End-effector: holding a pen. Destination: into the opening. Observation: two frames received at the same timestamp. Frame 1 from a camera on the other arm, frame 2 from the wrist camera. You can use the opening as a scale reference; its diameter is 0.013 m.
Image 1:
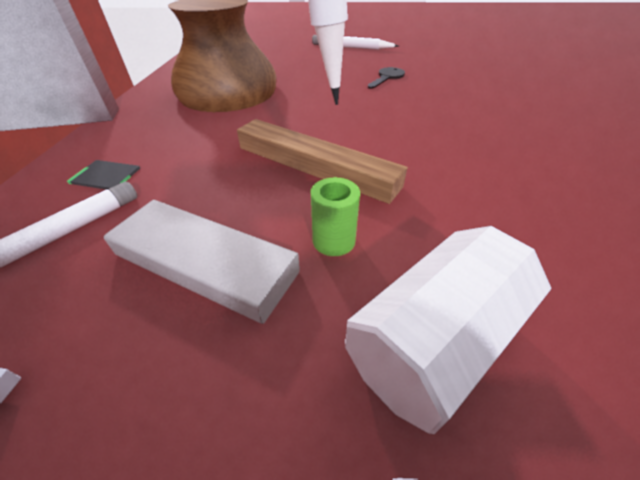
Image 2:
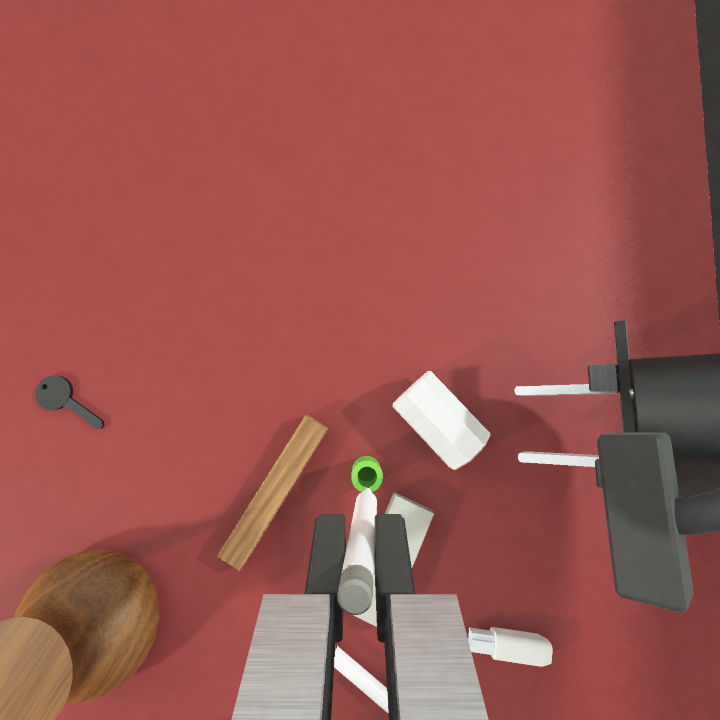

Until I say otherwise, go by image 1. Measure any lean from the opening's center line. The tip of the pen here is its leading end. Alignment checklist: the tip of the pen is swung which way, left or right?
right
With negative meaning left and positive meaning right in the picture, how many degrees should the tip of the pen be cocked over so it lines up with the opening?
-7°
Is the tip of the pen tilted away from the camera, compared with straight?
No
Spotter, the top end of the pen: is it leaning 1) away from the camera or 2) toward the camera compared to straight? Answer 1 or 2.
1
